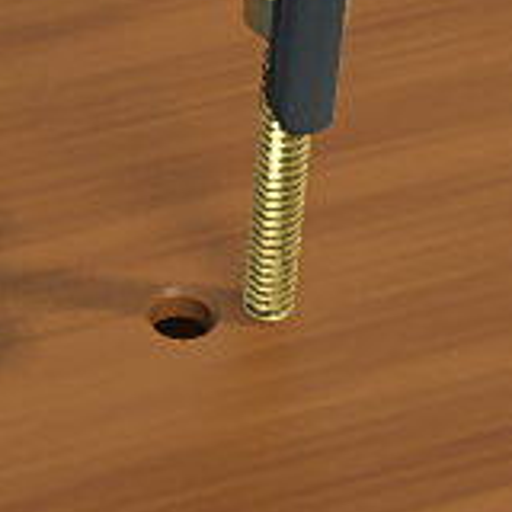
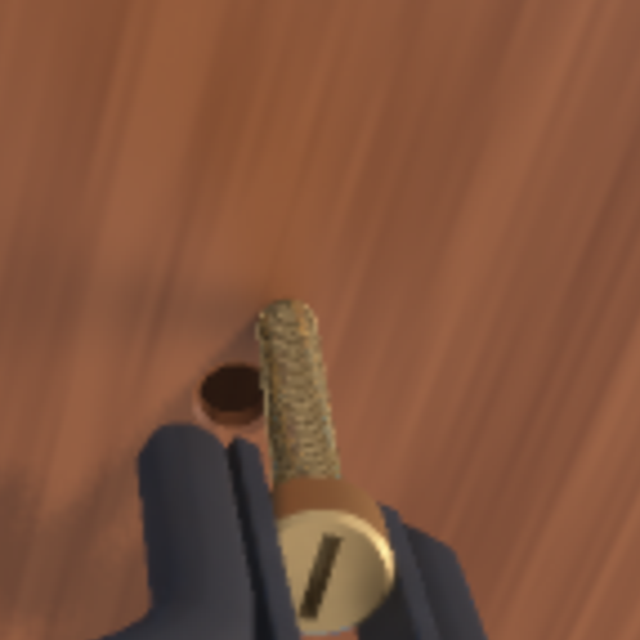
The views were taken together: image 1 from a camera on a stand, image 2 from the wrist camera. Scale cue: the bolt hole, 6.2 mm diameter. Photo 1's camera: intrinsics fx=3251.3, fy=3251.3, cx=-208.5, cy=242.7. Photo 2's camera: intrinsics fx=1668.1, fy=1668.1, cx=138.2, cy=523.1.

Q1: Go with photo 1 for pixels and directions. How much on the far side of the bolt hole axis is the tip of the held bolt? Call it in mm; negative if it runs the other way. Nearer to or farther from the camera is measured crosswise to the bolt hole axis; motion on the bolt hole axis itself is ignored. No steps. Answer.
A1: +2

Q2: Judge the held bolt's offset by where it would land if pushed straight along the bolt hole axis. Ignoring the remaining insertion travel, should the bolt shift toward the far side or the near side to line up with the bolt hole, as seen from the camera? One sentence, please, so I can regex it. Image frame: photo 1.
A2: It should shift toward the near side.

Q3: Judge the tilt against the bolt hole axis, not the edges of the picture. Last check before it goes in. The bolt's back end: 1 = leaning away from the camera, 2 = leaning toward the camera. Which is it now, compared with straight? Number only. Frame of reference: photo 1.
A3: 1

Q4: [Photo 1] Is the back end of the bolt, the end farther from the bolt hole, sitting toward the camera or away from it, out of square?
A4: Away from it

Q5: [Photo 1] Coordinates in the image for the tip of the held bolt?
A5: (268, 306)

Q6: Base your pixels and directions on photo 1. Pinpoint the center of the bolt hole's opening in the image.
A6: (181, 313)

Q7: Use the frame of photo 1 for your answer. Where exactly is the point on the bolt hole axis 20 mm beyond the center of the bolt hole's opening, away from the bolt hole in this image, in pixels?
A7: (192, 157)

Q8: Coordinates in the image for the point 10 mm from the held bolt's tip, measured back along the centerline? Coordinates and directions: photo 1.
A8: (275, 227)

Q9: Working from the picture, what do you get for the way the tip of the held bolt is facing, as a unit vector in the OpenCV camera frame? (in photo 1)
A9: [0.02, 0.77, 0.64]

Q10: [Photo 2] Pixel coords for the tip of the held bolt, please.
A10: (286, 323)

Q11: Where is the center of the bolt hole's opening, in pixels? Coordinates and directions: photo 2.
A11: (235, 399)

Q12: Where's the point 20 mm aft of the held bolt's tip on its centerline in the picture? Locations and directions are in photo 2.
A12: (300, 434)

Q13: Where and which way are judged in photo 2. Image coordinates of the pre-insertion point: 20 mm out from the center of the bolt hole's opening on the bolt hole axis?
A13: (252, 524)

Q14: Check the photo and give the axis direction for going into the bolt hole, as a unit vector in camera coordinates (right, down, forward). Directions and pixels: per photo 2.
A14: [-0.02, -0.54, 0.84]

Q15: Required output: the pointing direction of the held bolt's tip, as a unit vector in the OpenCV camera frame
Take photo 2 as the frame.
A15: [0.02, -0.51, 0.86]

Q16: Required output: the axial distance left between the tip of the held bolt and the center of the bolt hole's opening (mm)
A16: 0

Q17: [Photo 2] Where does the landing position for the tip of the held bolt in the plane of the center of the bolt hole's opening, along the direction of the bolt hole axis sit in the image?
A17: (286, 322)

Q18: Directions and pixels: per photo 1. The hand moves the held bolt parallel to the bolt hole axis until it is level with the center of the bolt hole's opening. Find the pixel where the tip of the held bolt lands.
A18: (267, 308)
